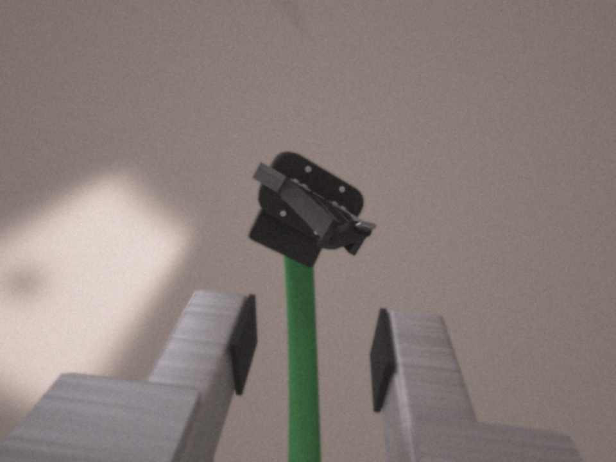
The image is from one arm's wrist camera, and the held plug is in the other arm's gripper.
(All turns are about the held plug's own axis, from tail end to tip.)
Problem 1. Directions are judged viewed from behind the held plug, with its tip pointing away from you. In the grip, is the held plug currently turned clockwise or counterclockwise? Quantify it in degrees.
clockwise, 16.0 degrees
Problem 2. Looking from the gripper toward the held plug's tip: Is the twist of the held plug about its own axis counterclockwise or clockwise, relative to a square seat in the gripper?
clockwise
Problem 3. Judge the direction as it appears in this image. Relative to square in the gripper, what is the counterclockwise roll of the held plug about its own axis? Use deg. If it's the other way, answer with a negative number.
16.0
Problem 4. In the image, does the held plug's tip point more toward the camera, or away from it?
toward
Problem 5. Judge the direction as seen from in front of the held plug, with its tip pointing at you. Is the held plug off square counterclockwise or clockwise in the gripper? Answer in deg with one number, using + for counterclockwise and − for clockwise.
16.0
